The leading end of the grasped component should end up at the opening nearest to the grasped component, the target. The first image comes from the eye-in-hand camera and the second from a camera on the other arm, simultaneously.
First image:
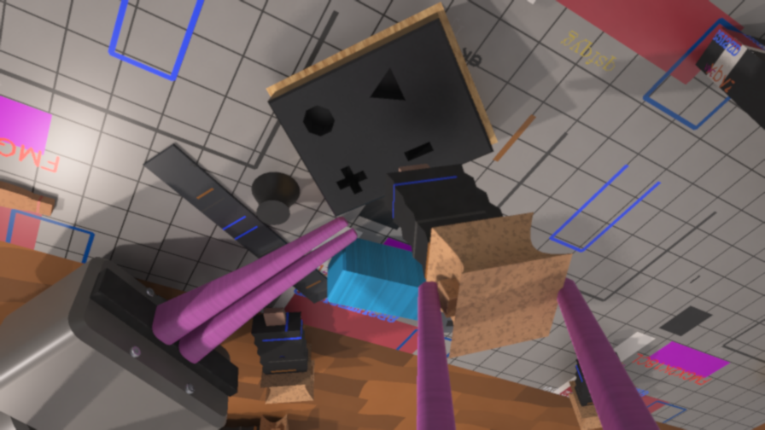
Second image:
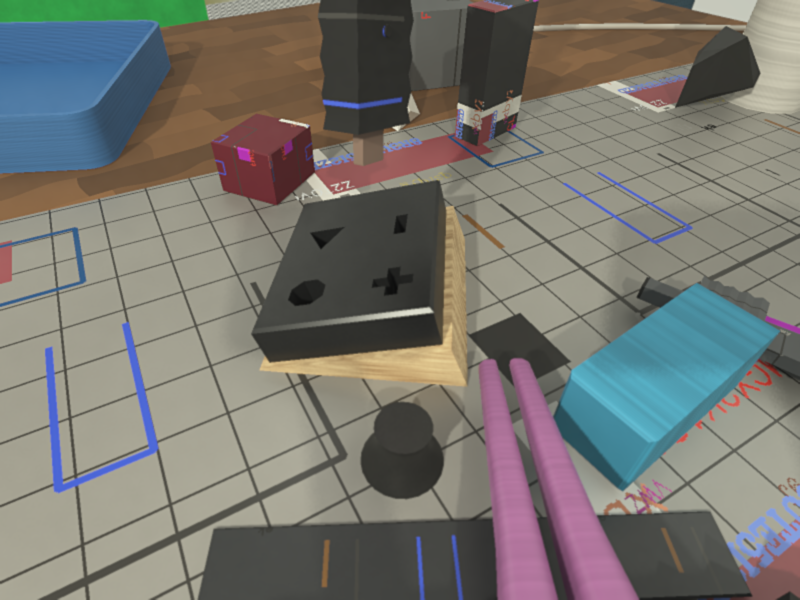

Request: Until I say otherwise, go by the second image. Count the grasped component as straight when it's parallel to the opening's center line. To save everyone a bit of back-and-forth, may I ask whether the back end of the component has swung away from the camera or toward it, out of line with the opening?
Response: Away
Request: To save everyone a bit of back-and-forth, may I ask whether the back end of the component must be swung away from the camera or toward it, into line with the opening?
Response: Toward
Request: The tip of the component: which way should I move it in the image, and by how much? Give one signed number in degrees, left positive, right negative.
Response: -17°
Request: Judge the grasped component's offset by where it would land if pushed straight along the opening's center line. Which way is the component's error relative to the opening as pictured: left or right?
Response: Left
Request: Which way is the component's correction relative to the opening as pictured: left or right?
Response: Right
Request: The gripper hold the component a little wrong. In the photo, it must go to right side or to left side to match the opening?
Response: Right side
